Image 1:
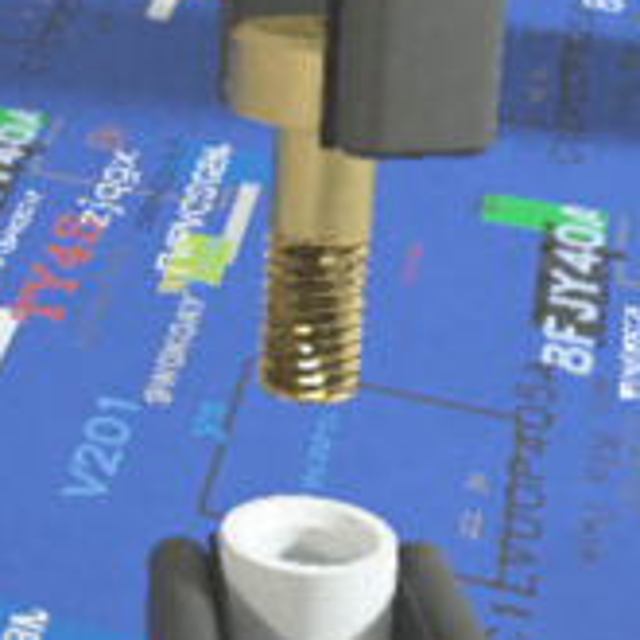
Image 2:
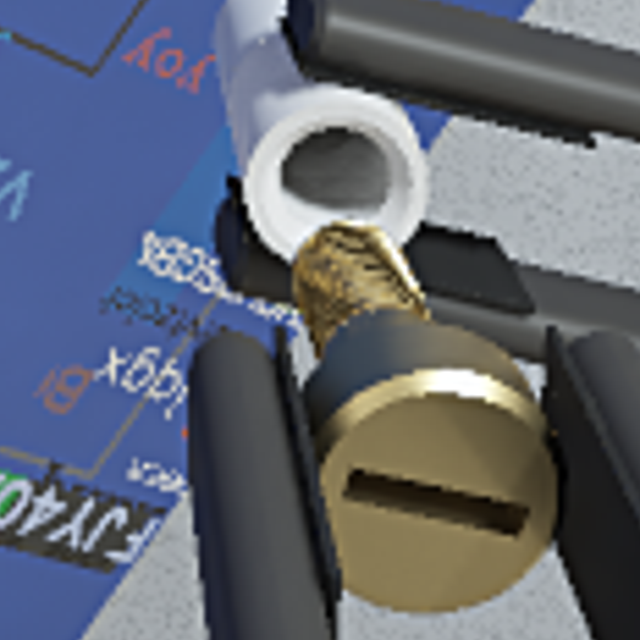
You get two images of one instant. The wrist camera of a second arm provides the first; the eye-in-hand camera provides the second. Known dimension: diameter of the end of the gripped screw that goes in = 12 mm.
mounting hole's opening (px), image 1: (308, 533)
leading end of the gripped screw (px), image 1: (305, 386)
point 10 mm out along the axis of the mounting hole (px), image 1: (313, 454)
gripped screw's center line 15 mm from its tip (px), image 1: (315, 263)
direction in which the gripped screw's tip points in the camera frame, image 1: [-0.04, 0.97, 0.23]
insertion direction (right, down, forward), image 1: [-0.02, 0.98, 0.20]
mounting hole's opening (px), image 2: (337, 187)
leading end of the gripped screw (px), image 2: (346, 269)
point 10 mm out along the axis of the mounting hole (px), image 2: (350, 228)
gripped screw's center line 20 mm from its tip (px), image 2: (384, 367)
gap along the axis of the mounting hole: 1.79 cm
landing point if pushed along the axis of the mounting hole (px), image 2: (323, 194)
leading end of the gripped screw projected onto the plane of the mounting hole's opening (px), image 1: (297, 529)

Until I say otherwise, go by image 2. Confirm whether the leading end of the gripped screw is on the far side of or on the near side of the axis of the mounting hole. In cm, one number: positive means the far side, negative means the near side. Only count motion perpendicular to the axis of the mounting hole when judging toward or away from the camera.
0.03

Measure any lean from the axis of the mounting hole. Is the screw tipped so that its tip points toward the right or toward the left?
Its tip points toward the left.

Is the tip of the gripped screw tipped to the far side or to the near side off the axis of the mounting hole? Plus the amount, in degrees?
0 degrees
